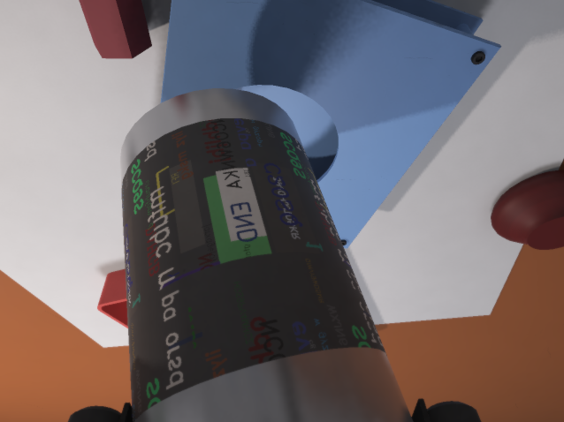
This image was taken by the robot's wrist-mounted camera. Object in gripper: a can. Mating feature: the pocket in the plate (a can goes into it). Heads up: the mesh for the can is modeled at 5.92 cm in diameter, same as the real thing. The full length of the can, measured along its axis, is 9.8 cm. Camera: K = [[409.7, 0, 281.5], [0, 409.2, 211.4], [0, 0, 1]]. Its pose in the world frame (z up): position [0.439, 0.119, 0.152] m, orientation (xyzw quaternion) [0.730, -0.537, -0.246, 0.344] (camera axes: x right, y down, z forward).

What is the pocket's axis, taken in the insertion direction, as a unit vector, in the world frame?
[0.00, 0.00, -1.00]
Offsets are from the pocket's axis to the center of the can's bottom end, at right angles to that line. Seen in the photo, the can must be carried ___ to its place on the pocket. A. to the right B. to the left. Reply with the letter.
A
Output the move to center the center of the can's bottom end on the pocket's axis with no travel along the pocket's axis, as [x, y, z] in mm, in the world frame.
[-14.6, -21.7, 0.0]
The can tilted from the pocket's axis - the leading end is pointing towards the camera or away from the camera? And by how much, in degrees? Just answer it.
Towards, 3°
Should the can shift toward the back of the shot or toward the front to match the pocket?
Toward the back
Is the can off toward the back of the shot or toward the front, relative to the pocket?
Toward the front
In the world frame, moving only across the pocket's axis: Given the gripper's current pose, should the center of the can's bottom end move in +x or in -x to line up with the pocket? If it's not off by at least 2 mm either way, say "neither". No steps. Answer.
-x
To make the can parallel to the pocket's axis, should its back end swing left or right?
Left
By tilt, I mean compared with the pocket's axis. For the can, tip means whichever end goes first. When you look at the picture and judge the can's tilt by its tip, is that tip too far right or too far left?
The tip is too far left.
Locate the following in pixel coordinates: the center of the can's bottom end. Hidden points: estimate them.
(213, 157)
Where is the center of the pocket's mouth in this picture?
(264, 149)
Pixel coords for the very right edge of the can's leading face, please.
(290, 149)
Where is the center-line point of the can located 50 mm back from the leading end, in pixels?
(242, 288)
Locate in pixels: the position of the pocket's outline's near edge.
(273, 85)
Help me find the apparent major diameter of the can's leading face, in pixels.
166 px
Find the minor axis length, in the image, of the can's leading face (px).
115 px
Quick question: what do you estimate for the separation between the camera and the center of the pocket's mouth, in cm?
17.4 cm
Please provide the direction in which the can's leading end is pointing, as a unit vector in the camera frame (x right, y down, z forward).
[-0.25, -0.79, 0.55]
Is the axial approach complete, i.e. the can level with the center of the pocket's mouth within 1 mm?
No
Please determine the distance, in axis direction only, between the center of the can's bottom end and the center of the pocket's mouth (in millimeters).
26.7 mm
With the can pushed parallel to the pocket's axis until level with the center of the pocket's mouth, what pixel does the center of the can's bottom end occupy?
(220, 109)
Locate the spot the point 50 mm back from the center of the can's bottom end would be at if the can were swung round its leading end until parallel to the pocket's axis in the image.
(194, 286)
